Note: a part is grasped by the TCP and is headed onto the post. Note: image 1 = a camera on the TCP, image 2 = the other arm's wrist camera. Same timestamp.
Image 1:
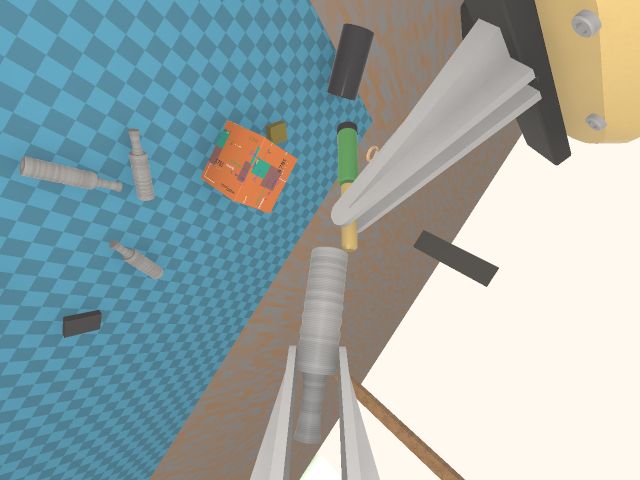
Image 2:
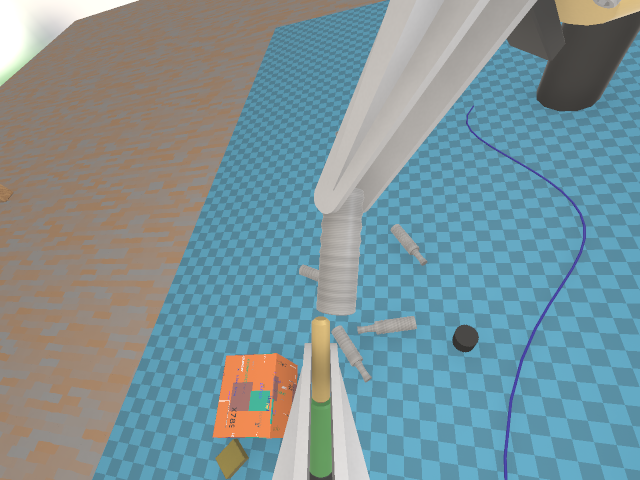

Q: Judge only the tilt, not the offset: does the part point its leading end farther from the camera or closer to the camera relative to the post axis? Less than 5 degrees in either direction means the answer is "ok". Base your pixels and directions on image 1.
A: ok

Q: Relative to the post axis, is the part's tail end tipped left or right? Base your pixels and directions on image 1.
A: left

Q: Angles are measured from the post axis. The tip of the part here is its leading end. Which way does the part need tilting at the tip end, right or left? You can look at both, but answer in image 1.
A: Left

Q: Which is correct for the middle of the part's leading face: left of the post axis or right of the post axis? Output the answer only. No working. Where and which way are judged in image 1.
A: left

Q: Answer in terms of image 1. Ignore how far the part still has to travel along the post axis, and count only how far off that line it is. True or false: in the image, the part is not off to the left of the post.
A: False

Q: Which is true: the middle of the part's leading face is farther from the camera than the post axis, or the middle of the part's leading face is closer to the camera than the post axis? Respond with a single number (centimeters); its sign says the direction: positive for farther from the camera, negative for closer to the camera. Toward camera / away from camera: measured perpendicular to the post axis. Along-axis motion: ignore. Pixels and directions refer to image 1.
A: -0.05
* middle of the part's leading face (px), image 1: (329, 252)
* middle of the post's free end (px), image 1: (349, 250)
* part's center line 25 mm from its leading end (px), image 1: (320, 327)
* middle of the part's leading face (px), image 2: (335, 310)
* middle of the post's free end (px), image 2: (320, 318)
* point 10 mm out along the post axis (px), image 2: (320, 285)
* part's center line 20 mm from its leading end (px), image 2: (340, 247)
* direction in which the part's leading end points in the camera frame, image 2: [-0.07, 1.00, 0.02]
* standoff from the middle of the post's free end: 0.08 cm
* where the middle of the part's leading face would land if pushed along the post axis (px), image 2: (335, 312)
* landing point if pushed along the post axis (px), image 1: (329, 249)

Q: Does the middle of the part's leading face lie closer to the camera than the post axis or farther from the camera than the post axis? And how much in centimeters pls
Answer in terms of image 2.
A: 0.50 cm farther

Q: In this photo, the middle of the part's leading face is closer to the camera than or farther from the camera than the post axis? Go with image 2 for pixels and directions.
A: farther
